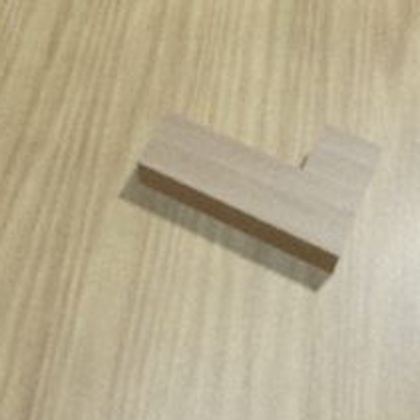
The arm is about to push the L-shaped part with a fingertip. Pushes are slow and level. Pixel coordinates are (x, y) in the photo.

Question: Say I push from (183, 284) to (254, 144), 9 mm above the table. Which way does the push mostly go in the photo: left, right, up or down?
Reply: up

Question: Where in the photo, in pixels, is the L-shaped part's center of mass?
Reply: (268, 185)

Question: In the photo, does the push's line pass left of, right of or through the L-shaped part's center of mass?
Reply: Left of it

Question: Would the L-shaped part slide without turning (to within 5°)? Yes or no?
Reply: No
